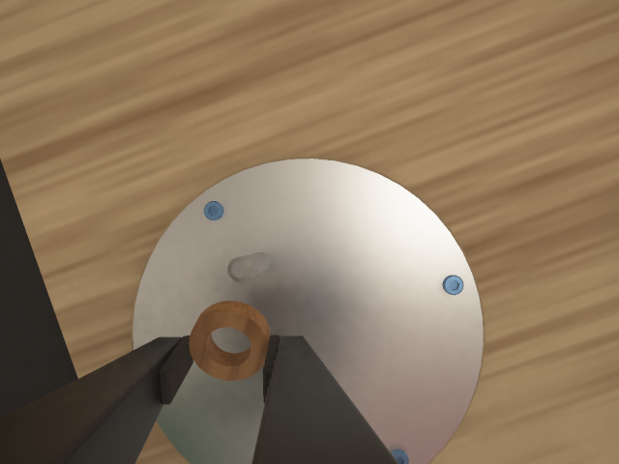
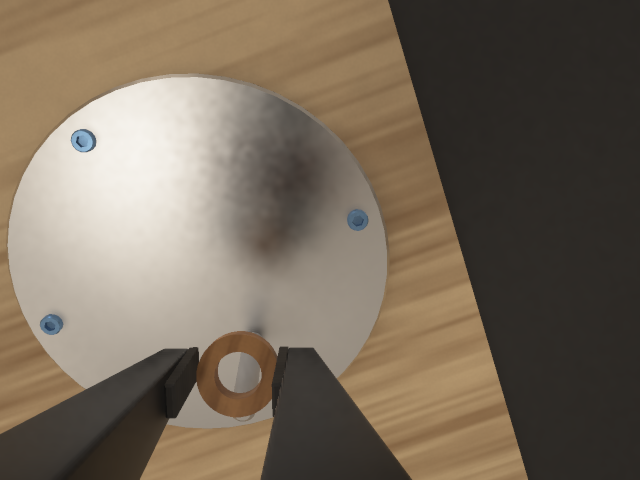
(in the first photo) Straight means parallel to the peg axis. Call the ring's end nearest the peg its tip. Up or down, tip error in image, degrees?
Up 20°
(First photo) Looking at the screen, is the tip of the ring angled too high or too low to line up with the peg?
Too high
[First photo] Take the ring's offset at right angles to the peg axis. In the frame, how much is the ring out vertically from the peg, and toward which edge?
14.6 mm, toward the bottom edge
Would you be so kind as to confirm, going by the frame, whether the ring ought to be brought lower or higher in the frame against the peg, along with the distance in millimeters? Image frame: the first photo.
Higher, 14.6 mm
